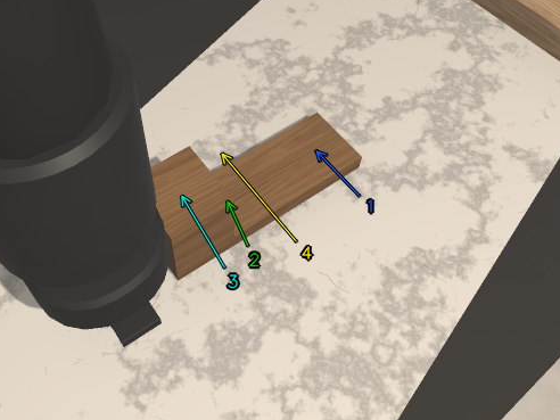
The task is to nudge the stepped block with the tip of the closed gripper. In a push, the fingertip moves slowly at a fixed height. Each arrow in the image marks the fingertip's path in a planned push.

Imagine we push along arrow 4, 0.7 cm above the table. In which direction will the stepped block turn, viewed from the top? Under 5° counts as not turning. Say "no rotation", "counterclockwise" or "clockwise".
counterclockwise
